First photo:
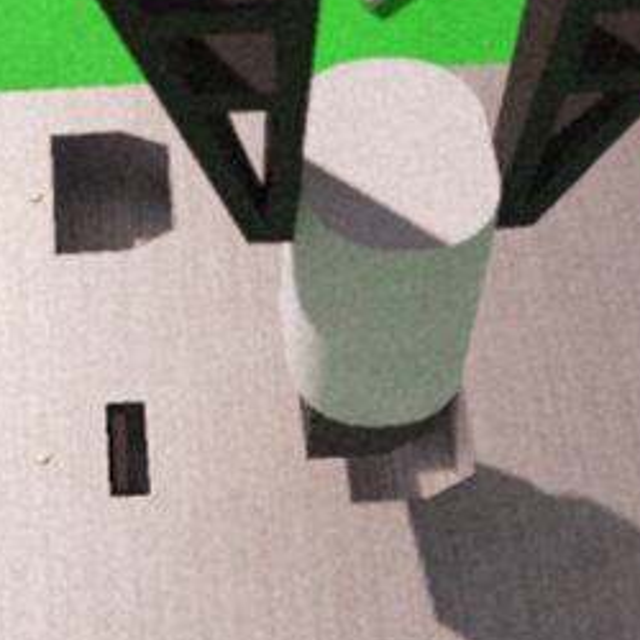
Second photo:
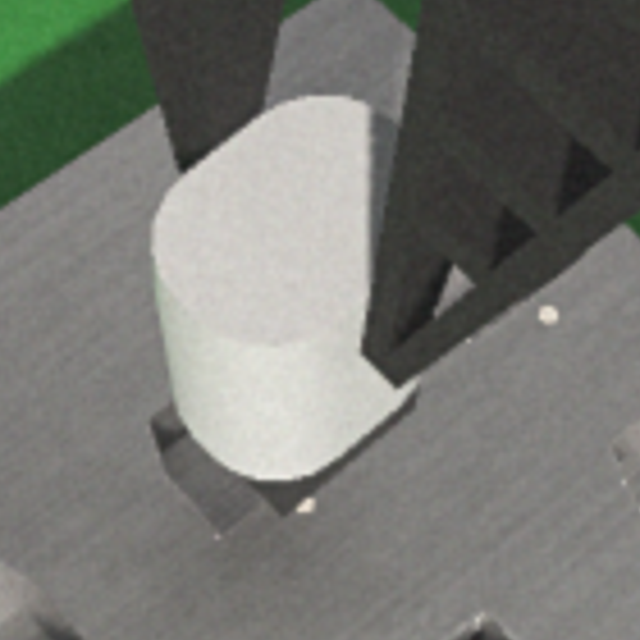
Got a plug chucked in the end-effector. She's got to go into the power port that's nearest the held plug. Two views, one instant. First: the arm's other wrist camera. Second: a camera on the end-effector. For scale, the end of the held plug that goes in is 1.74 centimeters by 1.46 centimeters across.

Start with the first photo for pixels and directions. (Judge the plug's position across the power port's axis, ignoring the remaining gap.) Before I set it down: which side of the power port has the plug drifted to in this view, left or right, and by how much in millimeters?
Left, 6 millimeters

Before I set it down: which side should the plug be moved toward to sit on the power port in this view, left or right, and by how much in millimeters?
Right, 6 millimeters

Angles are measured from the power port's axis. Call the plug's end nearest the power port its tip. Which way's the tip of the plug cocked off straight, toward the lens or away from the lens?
Toward

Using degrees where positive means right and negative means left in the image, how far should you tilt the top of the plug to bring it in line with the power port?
2.1°

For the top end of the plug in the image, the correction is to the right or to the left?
right

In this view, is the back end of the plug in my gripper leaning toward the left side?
Yes

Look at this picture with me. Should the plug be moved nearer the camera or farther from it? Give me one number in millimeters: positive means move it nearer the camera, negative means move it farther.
-3 mm

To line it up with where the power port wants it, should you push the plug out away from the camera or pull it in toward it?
Push out
